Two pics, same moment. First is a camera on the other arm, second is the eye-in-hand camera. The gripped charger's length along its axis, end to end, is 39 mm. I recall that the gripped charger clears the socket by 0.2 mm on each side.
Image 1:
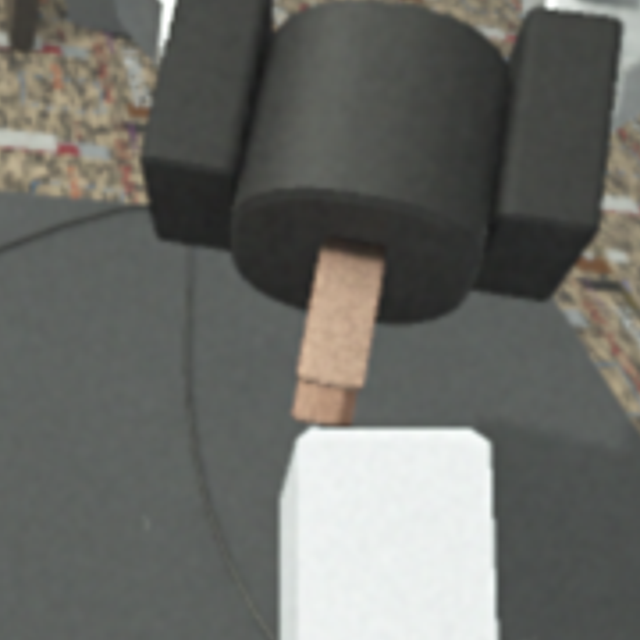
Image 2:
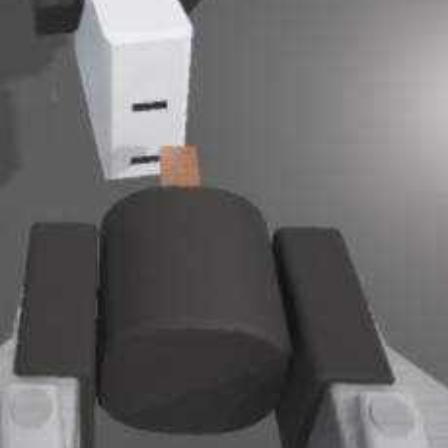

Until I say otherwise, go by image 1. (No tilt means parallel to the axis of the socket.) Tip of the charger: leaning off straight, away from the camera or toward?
Toward

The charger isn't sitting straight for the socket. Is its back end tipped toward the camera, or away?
Away

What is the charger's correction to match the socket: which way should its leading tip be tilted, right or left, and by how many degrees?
Right, 10 degrees

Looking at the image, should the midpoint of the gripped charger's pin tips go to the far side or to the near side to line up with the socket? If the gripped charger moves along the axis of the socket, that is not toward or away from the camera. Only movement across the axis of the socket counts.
Near side

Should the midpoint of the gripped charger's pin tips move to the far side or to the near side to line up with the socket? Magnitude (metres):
0.0033 m to the near side

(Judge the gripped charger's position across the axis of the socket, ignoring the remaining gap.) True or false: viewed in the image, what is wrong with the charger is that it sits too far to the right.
False
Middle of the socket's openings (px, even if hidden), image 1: (361, 470)
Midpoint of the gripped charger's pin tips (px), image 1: (324, 406)
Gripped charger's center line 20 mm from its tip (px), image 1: (356, 231)
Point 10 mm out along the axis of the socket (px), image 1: (360, 371)
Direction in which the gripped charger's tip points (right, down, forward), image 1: [-0.20, 0.93, -0.30]
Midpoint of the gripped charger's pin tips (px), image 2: (174, 172)
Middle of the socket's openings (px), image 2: (148, 133)
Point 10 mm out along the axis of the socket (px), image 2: (160, 169)
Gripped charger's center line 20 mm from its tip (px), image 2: (181, 268)
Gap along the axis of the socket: 0.0072 m
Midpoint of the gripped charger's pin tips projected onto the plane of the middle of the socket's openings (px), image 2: (164, 146)
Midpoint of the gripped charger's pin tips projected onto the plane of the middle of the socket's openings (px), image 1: (325, 476)
